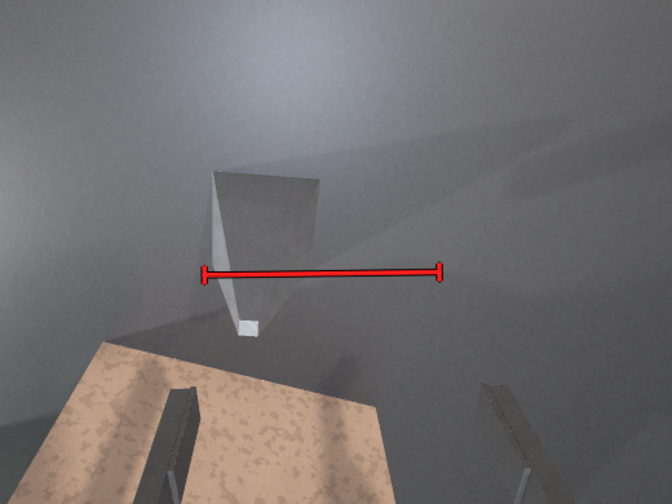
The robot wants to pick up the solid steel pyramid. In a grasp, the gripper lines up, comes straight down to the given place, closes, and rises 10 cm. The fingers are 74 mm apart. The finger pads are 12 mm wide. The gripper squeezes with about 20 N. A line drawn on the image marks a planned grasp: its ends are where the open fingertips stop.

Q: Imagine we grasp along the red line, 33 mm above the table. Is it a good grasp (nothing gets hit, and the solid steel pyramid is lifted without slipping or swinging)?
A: Yes.
